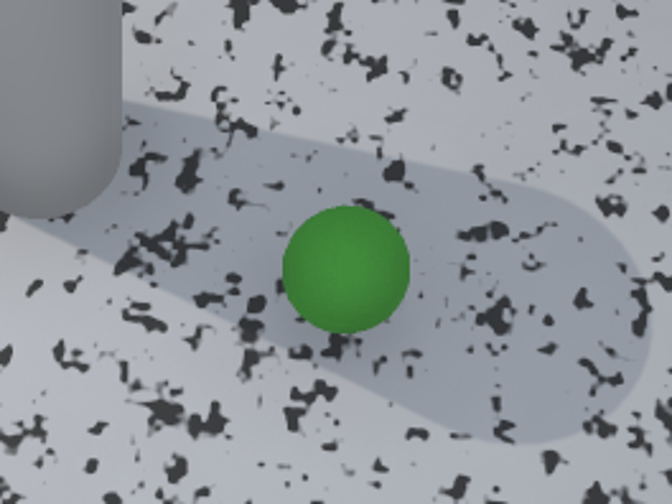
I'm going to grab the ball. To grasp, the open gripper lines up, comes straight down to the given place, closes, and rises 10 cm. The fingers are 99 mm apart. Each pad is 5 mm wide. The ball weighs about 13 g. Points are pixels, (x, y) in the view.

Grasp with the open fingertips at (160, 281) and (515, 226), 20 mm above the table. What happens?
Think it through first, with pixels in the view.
Way in: clear.
The fingers overlap it by 15 mm from their tips.
Width at the pads: 33 mm
Once gripped, the pads press on it about 15° from head-on.
Weight: about 13 g
Center of mass: (345, 270), 4 mm horizontally from the middle of where it's gripped
The pads can hold that.
Answer: It's held firmly, and lifts cleanly.
